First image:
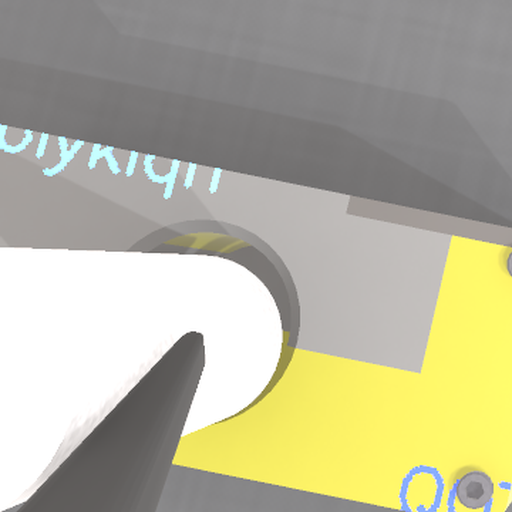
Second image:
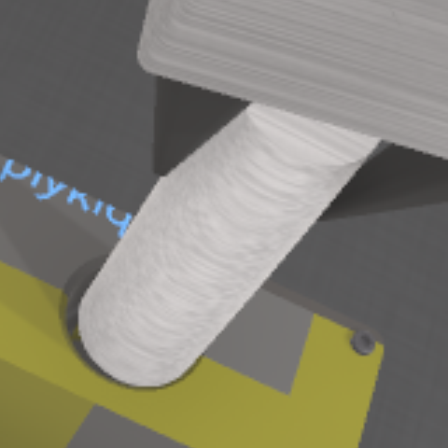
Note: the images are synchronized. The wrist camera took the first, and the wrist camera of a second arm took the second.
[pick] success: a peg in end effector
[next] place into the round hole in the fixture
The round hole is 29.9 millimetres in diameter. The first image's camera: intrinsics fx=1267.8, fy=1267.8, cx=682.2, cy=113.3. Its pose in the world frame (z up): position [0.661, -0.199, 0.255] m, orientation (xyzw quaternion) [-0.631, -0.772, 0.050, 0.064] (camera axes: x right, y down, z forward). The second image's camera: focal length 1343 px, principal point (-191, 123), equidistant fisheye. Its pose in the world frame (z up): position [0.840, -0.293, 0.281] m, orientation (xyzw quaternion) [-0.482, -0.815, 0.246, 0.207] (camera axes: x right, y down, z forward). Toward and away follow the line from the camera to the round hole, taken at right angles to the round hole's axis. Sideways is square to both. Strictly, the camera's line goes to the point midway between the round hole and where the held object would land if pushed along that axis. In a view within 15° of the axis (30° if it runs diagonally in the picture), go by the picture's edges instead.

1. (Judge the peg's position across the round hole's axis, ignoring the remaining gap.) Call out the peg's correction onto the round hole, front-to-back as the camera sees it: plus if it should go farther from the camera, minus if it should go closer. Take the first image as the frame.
+0.7 mm

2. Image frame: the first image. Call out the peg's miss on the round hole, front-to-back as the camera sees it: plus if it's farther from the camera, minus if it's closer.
-0.7 mm

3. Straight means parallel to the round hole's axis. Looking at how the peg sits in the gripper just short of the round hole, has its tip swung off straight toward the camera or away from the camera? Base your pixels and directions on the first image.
Its tip has swung 2° away from the camera.

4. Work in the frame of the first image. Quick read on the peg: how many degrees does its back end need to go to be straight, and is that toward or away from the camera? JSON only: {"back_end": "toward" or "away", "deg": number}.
{"back_end": "away", "deg": 2}

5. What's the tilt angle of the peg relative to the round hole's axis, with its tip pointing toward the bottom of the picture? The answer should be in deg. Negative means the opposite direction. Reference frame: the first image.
-2
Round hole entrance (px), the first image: (196, 322)
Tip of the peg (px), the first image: (196, 339)
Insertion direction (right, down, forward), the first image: [-0.04, 0.16, 0.99]
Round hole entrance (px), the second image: (134, 320)
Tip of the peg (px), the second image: (139, 327)
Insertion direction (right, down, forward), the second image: [-0.10, 0.60, 0.79]
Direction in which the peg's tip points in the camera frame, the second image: [-0.13, 0.56, 0.82]
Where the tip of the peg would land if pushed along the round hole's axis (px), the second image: (136, 331)
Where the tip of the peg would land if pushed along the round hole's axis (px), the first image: (200, 339)
